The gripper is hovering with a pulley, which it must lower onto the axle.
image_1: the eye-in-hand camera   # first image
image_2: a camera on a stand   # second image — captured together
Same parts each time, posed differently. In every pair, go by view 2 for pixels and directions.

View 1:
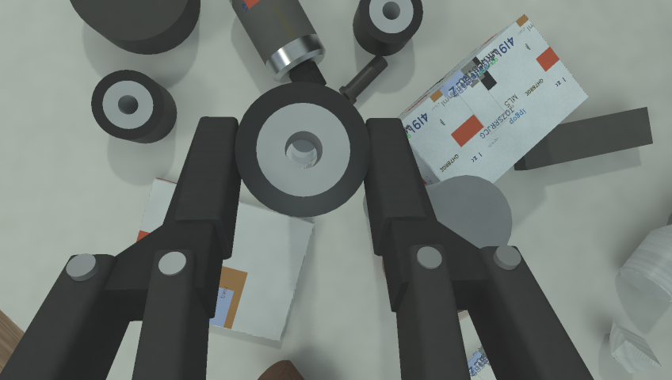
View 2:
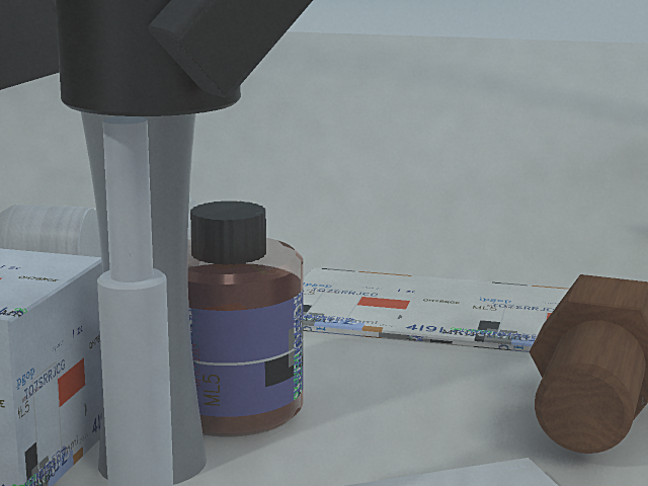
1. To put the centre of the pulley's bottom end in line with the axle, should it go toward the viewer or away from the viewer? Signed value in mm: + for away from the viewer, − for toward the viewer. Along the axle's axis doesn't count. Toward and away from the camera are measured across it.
-1.3
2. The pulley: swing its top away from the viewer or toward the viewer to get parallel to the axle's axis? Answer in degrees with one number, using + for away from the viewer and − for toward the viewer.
0
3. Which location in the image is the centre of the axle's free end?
[125, 120]
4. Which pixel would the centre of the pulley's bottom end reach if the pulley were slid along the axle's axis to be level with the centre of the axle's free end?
[152, 118]

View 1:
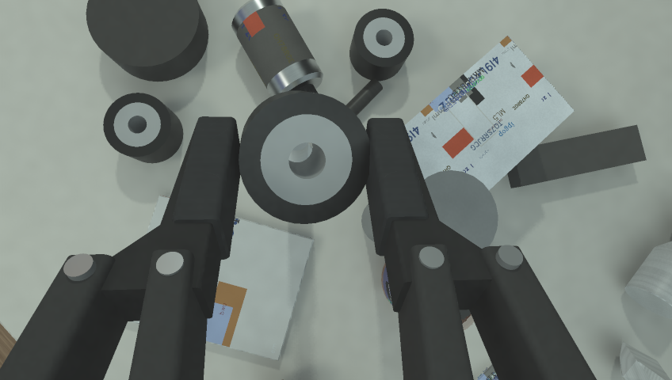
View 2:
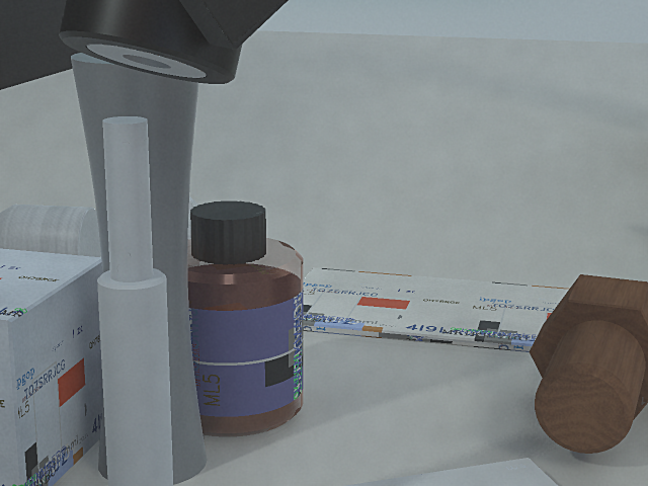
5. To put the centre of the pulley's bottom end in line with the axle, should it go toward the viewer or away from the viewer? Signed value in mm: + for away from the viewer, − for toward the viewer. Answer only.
-2.4
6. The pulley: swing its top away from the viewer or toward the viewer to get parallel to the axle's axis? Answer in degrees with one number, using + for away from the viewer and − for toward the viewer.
-15
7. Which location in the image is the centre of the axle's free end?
[125, 120]
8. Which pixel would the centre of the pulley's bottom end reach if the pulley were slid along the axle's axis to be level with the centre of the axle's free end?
[148, 117]

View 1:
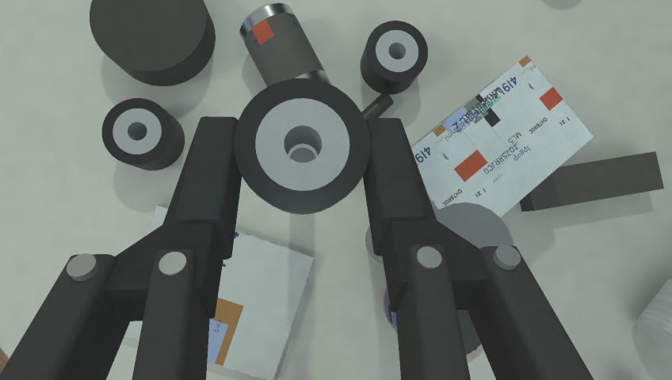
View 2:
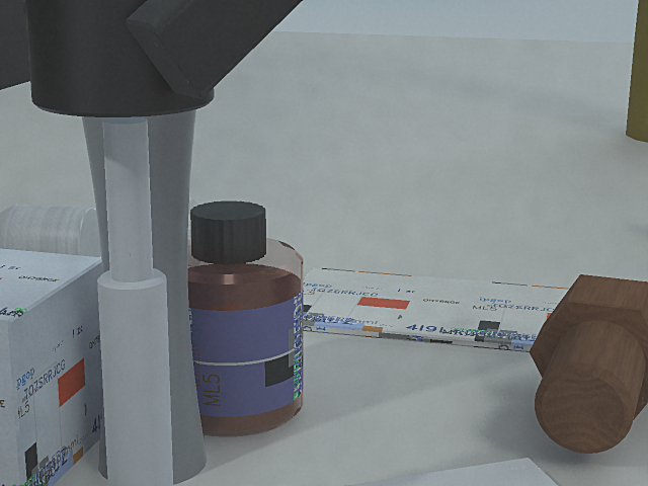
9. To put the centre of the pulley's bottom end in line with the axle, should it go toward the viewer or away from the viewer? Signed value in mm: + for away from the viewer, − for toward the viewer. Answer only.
0.0
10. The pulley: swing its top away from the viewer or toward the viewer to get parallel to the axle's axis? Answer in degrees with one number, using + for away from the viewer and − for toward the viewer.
0
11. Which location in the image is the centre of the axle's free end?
[125, 120]
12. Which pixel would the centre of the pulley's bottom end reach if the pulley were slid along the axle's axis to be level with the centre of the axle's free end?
[125, 120]
